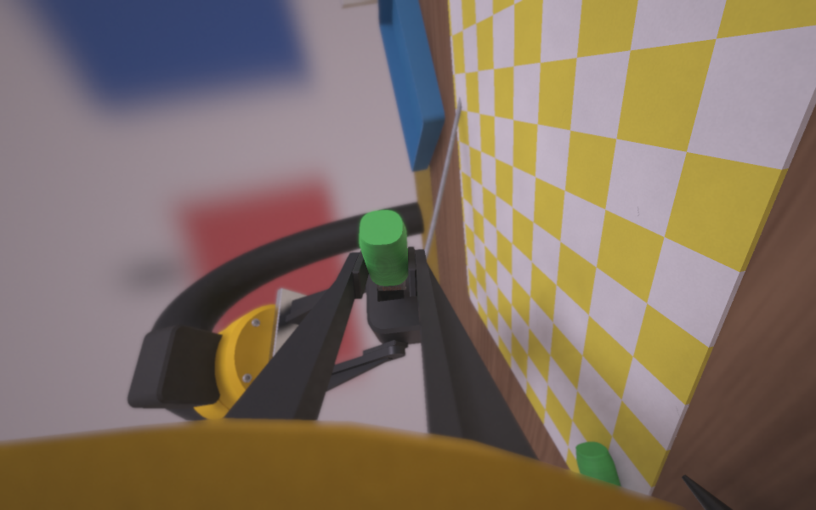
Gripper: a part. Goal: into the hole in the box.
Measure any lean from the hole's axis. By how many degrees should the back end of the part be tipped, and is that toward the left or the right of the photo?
3°, toward the left.
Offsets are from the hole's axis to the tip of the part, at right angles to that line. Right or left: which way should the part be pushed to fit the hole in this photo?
It should be pushed to the left.
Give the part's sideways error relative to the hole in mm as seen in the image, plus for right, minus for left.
+2.1 mm
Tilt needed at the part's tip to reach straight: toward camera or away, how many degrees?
Toward, 4°
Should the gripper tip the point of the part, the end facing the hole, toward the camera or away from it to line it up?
Toward the camera
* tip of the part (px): [392, 283]
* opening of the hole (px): [390, 292]
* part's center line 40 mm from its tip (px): [383, 236]
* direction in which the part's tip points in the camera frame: [0.03, 0.45, 0.89]
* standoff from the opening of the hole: 9.9 mm
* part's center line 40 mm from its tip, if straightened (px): [375, 231]
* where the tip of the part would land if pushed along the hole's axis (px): [395, 292]
